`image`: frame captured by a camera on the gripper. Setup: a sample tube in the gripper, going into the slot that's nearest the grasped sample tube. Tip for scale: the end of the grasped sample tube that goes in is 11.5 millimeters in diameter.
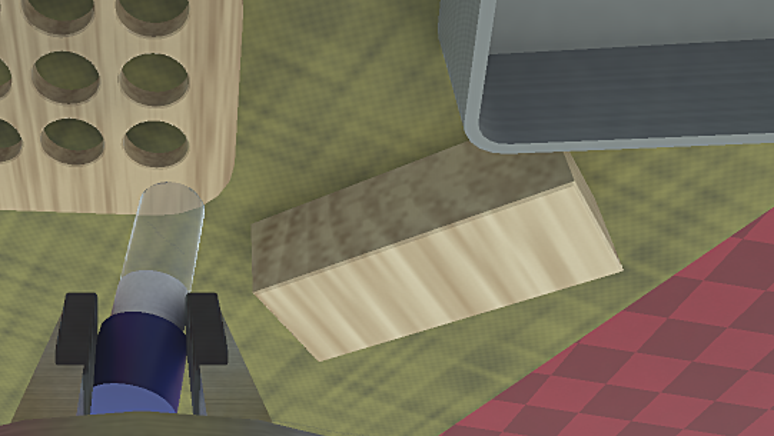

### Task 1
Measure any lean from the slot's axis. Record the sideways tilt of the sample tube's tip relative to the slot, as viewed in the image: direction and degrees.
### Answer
Right, 6°

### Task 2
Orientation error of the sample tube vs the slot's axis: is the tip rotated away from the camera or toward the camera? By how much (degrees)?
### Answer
0°

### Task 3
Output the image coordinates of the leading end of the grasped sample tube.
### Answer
(172, 202)

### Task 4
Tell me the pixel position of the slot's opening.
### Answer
(153, 81)

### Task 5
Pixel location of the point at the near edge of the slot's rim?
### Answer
(155, 54)

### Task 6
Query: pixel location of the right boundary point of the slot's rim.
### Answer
(188, 84)

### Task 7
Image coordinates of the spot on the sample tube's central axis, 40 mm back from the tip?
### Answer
(129, 407)

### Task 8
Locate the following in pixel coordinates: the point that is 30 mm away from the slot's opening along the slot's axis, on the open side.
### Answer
(143, 192)

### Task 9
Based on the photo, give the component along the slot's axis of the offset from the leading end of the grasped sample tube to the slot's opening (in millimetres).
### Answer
30 mm

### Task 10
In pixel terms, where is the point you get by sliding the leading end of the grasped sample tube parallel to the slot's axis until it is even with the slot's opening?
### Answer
(179, 89)
